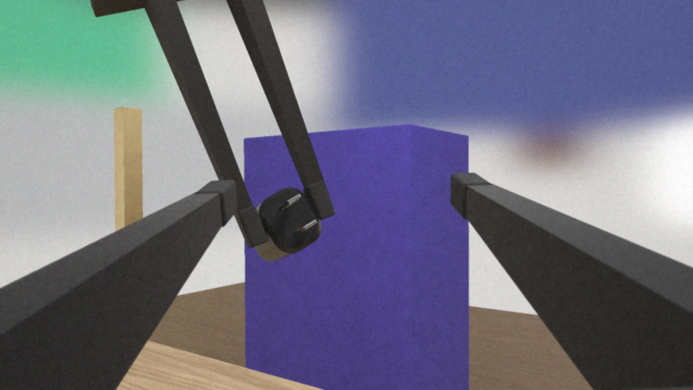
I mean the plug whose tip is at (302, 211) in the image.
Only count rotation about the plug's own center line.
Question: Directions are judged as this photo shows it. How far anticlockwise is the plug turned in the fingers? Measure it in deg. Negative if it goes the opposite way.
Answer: +9.5
